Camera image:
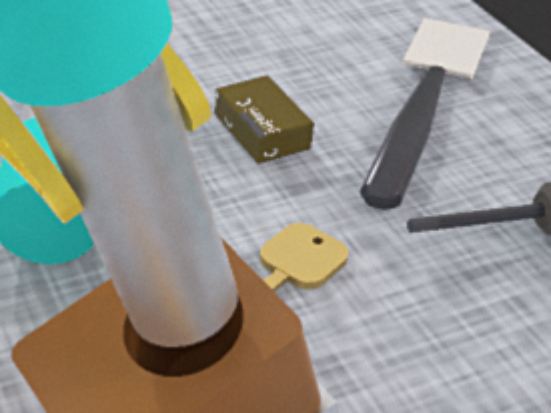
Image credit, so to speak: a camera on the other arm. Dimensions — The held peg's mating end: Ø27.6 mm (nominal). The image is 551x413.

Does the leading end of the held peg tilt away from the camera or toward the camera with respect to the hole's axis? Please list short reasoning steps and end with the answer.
If it were straight, the held peg would be seen about 38° from end-on
It's seen about 44° from end-on
Its tail end leans 44 - 38 = 6° away from the camera, so its leading end points toward the camera
Answer: toward
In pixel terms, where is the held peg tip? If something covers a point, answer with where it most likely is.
(184, 306)
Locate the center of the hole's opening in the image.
(182, 323)
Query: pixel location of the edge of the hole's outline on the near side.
(203, 370)
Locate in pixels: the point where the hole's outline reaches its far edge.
(163, 279)
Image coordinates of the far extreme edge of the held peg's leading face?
(170, 274)
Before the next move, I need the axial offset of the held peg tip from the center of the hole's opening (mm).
6.4
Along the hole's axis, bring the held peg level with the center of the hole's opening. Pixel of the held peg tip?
(191, 320)
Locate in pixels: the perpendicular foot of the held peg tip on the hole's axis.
(176, 309)
